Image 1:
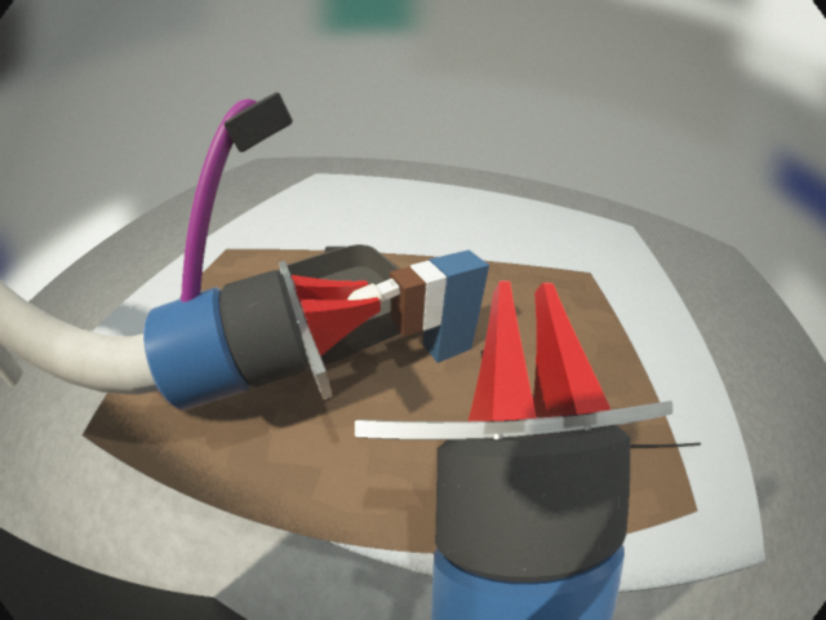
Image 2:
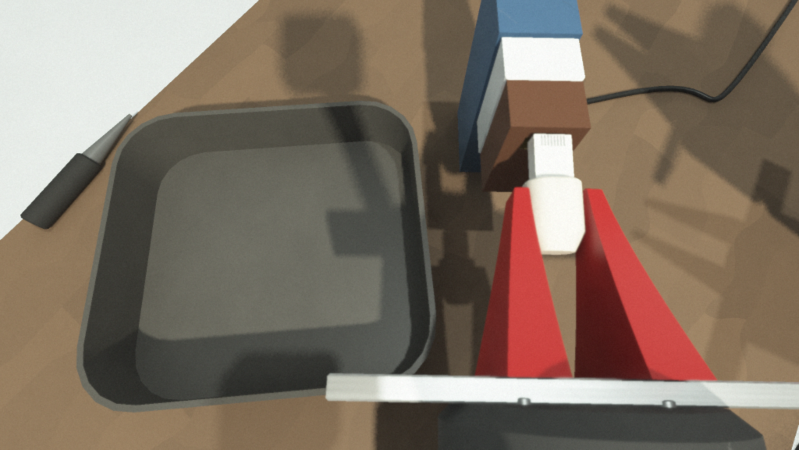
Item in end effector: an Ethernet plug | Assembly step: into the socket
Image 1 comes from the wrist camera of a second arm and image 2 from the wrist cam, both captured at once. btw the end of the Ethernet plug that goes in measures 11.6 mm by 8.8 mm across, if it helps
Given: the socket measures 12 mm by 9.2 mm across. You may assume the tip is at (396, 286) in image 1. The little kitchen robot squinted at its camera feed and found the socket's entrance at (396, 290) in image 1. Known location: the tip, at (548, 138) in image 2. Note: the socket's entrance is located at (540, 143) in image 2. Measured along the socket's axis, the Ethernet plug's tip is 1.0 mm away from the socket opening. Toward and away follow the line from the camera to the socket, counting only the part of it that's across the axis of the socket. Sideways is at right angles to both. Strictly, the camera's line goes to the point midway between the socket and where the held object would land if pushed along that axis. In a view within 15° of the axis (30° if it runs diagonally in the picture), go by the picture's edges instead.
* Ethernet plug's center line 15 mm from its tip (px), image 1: (378, 293)
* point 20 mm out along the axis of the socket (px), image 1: (372, 297)
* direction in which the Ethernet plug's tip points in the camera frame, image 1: [0.88, -0.39, 0.28]
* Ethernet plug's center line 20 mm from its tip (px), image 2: (552, 198)
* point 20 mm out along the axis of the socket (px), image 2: (546, 198)
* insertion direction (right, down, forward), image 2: [0.02, -0.94, 0.35]
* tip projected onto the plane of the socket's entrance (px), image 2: (548, 135)
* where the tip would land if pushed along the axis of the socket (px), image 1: (397, 285)

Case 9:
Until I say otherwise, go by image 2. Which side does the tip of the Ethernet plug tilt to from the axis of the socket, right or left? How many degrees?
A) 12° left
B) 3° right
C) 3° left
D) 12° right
B

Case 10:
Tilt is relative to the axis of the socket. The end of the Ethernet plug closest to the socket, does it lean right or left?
It leans right.

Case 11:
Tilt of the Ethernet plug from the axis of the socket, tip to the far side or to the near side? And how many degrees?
8° to the near side

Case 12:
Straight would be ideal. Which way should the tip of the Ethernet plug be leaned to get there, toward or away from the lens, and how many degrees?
Away from the lens, 8°

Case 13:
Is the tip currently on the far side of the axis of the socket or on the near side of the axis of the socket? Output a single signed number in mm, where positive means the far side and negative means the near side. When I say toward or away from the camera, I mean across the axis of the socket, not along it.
-4.1

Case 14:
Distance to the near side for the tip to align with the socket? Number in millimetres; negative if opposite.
-4.1

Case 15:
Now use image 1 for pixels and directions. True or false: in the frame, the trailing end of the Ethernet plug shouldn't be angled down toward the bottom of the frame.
True

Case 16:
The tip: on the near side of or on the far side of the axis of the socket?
near side

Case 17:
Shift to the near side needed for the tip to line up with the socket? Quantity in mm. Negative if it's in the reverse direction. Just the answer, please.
-3.8
